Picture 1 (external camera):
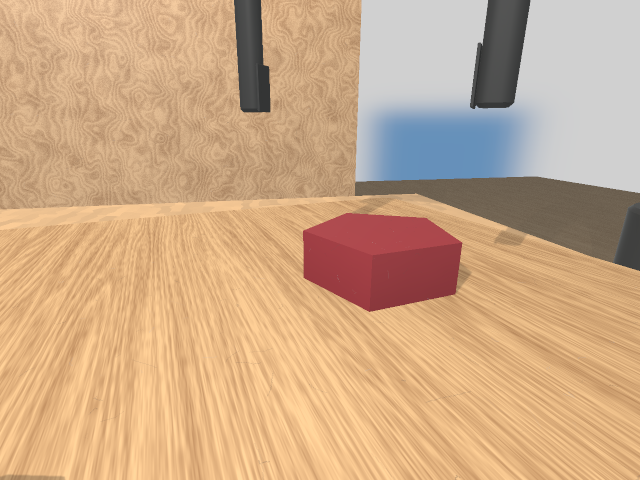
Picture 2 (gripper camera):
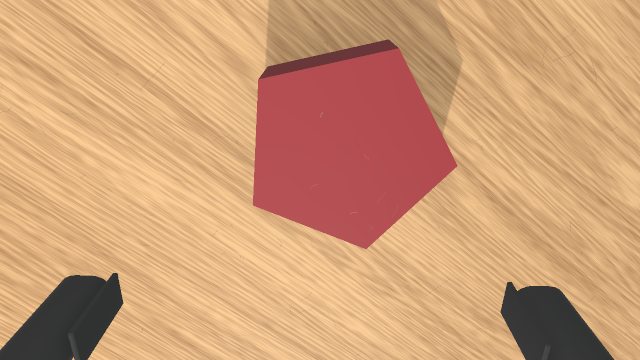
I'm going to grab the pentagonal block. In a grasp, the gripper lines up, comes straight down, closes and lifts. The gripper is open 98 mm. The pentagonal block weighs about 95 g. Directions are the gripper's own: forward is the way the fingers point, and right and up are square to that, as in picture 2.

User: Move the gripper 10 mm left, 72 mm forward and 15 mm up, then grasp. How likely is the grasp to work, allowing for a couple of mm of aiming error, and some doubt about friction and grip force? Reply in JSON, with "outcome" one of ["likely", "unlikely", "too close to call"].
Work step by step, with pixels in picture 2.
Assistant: Open fingertips: (167, 140) and (417, 146)
Their height above the table: 13 mm
Way in: a finger hits the pentagonal block at (428, 146).
Answer: {"outcome": "unlikely"}

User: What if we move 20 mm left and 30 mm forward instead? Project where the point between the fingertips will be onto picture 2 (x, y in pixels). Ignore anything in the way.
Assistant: (252, 230)

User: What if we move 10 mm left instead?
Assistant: (271, 293)

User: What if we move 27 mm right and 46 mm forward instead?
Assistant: (391, 211)

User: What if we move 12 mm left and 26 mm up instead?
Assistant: (261, 200)

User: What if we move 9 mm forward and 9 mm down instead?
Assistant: (312, 300)
